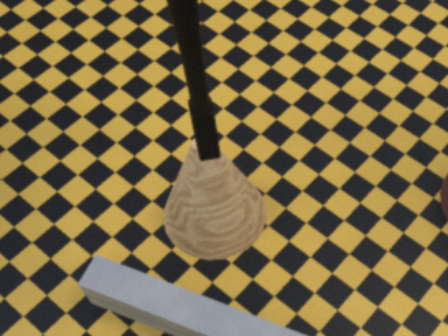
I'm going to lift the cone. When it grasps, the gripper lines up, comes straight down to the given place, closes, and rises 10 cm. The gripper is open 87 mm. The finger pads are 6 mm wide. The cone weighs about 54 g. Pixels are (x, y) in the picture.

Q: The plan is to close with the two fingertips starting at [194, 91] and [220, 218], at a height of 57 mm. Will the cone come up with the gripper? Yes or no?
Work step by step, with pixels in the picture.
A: Way in: clear.
The fingers overlap it by 14 mm from their tips.
Width at the pads: 19 mm
Once gripped, the pads press on it about 20° from head-on.
Weight: about 54 g
Center of mass: [211, 196], 2 mm horizontally from the middle of where it's gripped
The pads can hold that.
Answer: Yes
